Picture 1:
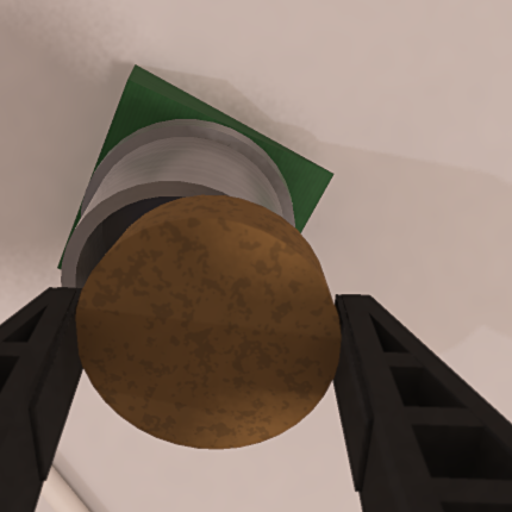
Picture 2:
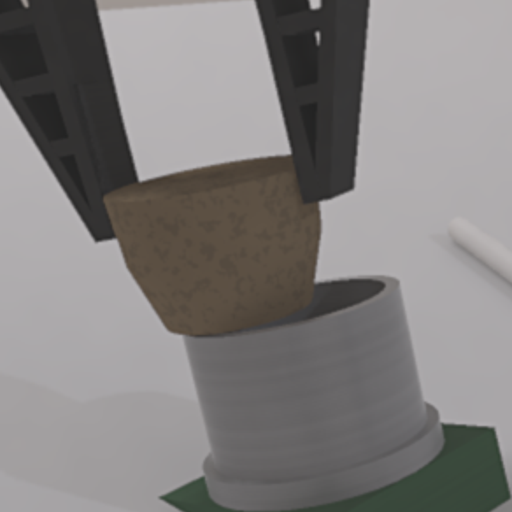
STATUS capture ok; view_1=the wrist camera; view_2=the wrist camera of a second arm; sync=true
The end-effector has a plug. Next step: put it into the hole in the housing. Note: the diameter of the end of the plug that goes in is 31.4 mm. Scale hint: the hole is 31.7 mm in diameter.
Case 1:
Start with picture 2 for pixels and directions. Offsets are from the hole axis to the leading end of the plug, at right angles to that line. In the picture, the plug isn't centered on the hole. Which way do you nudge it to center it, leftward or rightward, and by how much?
Rightward, 8.3 mm
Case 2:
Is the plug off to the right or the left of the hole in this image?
The left
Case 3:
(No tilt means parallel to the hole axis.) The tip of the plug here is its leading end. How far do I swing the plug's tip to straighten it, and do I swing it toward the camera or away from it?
3°, toward the camera
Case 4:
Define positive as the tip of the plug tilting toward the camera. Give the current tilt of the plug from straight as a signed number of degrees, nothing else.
-3
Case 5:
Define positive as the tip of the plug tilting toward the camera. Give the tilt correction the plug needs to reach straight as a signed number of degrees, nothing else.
3
